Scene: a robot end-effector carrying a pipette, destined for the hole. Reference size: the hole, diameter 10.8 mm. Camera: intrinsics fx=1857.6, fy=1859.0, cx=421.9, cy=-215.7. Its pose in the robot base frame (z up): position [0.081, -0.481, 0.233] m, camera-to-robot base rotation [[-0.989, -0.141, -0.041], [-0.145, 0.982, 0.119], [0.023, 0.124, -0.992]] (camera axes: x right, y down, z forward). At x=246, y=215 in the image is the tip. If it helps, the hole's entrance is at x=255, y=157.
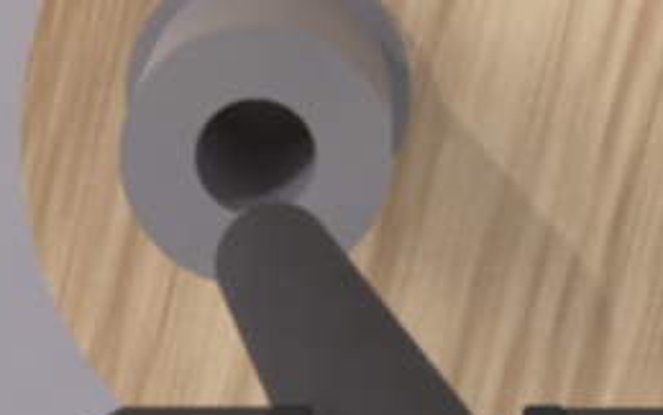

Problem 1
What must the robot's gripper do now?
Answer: Tilt the pipette's tail end 8 degrees left and 11 degrees farther from the camera, pivoting on its tip. Shift the pipette 3.9 mm closer to the camera. Then push it straight in.
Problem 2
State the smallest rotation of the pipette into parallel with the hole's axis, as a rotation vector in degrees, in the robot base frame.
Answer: [-11, 9, 0]
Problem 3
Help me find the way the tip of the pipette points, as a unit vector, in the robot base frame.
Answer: [0.16, 0.18, -0.97]
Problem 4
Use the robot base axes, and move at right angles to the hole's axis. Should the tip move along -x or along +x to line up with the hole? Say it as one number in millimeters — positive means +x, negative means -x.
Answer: 0.0
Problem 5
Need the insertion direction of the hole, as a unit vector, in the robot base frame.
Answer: [0.00, 0.00, -1.00]
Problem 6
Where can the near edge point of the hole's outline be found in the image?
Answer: x=267, y=99
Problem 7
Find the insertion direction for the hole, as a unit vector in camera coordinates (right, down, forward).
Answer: [-0.02, -0.12, 0.99]
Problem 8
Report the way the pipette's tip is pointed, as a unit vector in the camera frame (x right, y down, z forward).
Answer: [-0.21, 0.04, 0.98]
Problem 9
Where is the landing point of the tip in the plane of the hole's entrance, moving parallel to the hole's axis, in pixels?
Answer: x=250, y=199
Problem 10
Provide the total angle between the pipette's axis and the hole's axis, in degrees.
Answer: 14 degrees
